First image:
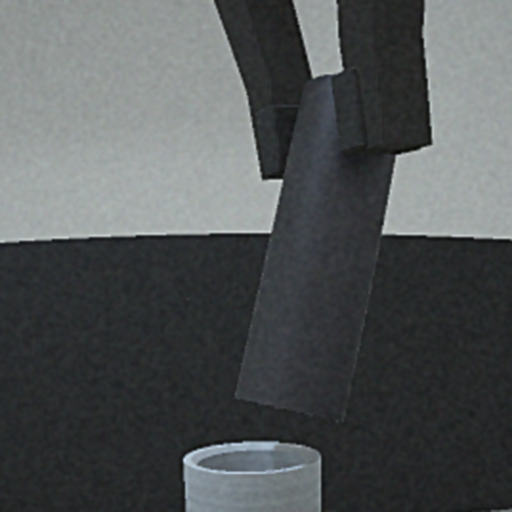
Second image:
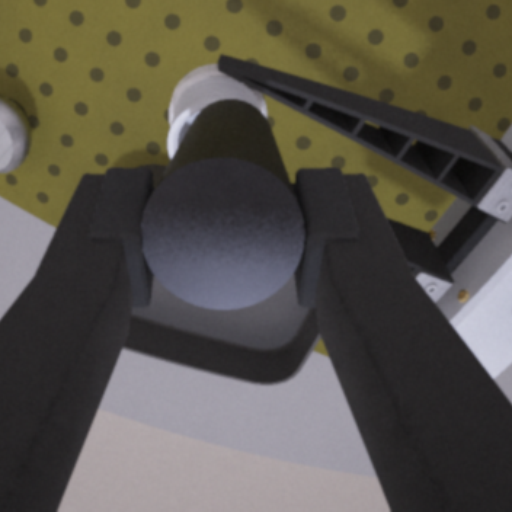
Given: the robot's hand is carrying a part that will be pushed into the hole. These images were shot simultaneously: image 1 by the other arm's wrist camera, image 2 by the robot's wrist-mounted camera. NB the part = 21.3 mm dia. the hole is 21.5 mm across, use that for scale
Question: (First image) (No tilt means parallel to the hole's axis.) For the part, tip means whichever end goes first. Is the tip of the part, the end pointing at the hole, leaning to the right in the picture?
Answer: No

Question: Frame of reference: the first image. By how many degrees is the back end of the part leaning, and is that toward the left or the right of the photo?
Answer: 14°, toward the right.

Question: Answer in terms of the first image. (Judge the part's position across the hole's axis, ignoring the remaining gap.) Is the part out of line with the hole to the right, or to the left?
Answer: right

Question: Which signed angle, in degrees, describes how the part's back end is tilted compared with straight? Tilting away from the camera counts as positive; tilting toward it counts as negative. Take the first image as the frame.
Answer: +10°
